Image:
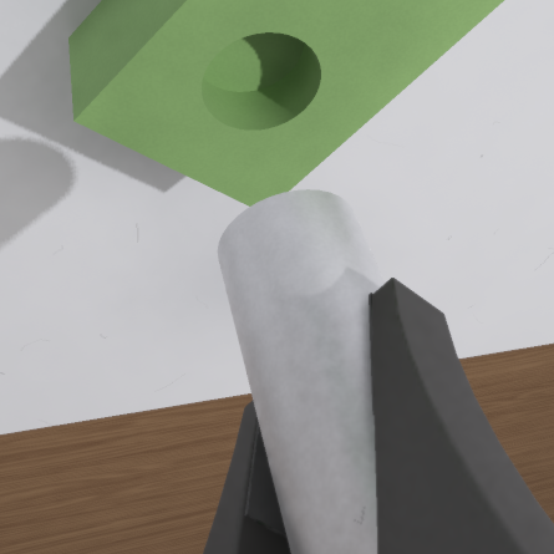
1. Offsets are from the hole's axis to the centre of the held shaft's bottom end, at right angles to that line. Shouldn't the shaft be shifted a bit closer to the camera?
Yes

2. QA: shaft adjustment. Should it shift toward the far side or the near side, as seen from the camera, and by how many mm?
Near side, 4.4 mm

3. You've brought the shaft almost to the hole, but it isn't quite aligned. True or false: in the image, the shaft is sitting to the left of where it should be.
True

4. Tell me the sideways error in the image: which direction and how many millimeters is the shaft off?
Left, 5.6 mm
